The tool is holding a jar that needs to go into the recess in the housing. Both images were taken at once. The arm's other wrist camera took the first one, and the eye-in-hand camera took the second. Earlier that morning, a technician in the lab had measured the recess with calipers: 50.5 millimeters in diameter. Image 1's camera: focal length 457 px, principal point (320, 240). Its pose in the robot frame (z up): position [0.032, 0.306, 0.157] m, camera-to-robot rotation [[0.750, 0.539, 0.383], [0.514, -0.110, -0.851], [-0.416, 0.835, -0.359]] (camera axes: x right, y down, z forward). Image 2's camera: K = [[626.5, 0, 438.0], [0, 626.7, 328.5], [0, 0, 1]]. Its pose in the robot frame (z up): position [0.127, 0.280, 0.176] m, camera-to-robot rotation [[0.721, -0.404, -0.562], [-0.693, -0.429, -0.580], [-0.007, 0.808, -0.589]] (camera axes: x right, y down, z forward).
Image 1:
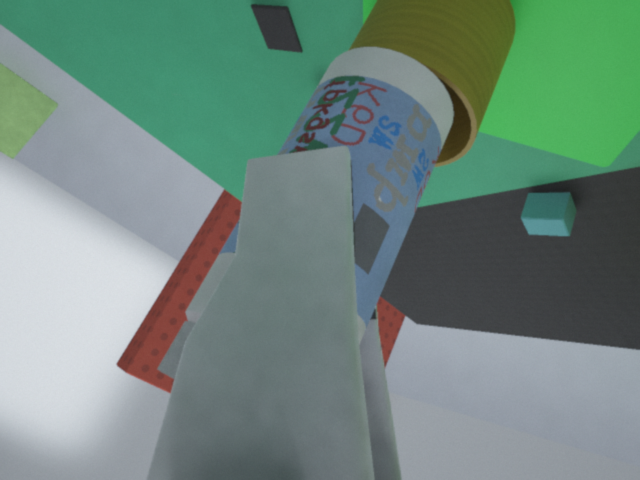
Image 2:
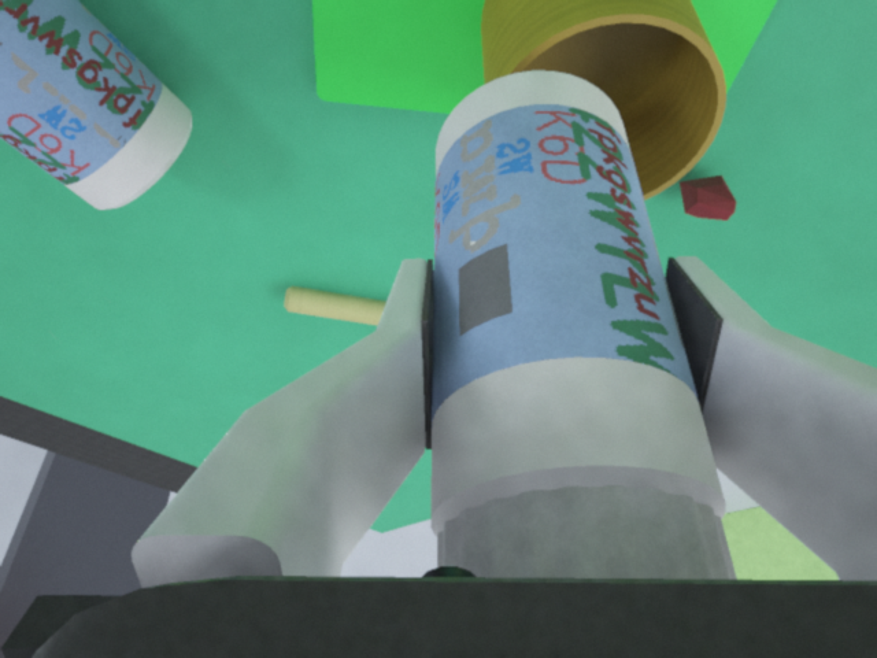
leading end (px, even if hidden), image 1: (388, 99)
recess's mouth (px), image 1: (398, 117)
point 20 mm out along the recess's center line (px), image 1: (377, 161)
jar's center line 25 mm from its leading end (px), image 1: (357, 161)
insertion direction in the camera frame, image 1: [0.42, -0.84, 0.36]
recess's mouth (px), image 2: (603, 128)
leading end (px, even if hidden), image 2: (528, 150)
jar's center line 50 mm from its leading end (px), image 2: (549, 331)
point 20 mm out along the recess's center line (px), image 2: (617, 186)
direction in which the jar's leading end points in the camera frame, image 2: [0.01, -0.81, 0.59]
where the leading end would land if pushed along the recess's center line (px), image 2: (525, 125)
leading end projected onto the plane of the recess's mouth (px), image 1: (399, 77)
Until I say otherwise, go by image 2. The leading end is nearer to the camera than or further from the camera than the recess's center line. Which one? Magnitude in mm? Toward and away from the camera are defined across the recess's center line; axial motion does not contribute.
nearer, 6 mm
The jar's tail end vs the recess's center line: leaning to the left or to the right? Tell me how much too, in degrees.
0°
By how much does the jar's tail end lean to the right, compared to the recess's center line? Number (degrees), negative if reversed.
0
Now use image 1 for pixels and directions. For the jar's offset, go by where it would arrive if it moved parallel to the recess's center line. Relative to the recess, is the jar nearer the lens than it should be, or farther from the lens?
Nearer
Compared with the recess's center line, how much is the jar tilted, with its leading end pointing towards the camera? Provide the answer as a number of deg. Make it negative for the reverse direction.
0
